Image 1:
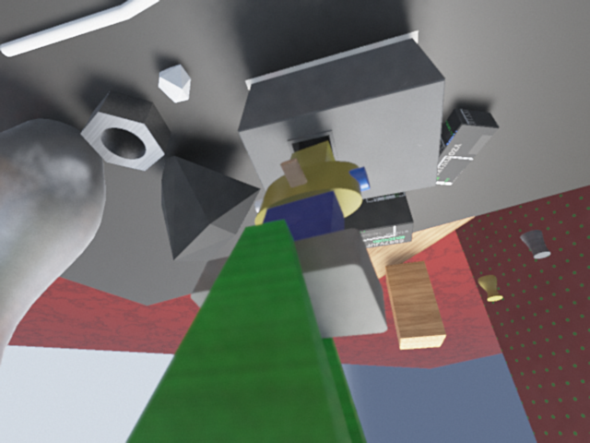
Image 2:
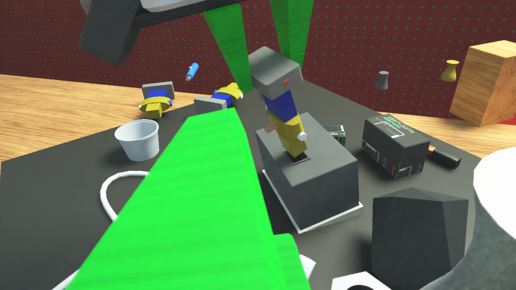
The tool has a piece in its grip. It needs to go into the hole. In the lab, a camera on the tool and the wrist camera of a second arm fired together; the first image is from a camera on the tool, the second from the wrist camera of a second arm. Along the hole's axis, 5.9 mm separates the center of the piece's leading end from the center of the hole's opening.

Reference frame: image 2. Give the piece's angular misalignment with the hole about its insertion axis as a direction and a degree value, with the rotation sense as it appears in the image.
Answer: anticlockwise 9 deg
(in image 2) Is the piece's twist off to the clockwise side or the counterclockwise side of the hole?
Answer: counterclockwise
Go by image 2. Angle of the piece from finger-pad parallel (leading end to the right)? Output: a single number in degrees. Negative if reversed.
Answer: 11
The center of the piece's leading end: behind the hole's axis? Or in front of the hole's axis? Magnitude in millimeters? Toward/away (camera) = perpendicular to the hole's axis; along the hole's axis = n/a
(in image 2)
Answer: behind, 0.6 mm
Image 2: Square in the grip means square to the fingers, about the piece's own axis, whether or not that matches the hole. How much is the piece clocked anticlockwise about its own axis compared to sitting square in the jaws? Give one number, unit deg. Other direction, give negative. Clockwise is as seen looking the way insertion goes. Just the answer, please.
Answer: 10
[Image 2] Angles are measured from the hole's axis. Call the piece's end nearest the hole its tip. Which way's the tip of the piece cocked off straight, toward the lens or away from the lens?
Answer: Away
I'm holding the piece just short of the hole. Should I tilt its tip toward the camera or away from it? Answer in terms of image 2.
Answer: Toward the camera.
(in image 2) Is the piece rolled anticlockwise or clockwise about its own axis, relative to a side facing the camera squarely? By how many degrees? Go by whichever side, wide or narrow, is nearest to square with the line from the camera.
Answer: anticlockwise, 21°
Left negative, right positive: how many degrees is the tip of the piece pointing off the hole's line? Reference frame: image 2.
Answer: 7°
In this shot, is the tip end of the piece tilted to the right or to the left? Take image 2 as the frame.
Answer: It's tilted to the right.
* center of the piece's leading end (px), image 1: [315, 158]
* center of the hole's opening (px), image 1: [313, 151]
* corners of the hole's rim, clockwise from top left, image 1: [291, 143], [329, 134], [334, 158], [298, 166]
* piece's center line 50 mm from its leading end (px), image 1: [301, 233]
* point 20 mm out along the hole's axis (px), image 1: [314, 178]
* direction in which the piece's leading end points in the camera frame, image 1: [0.15, -0.63, 0.76]
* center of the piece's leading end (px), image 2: [295, 148]
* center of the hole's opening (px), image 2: [296, 154]
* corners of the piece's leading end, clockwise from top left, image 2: [283, 147], [295, 139], [306, 149], [294, 157]
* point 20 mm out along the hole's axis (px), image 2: [292, 134]
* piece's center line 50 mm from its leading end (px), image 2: [277, 99]
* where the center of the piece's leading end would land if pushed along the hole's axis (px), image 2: [296, 154]
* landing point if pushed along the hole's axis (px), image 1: [314, 151]
